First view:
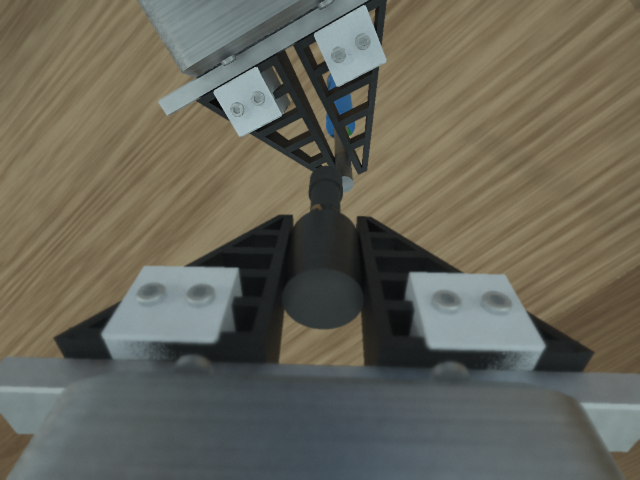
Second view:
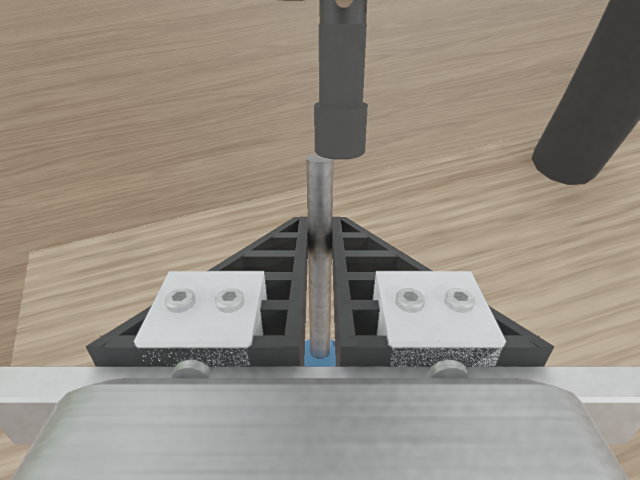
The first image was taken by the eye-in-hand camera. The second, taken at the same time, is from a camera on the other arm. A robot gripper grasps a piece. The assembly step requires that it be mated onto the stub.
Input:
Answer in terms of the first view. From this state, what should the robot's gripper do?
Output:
Move the piece 0.0059 m right and 0.0031 m farther from the camera. Then guide it straight on.
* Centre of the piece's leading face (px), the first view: [326, 180]
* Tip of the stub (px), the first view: [344, 184]
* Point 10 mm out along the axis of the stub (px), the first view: [345, 199]
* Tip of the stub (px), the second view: [320, 157]
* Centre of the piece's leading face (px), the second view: [339, 152]
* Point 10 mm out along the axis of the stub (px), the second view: [320, 111]
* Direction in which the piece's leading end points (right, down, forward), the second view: [0.00, 0.87, 0.50]
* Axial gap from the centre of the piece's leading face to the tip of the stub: 0.0029 m
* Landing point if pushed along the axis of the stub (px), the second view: [339, 165]
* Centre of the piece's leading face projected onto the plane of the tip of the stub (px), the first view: [326, 176]
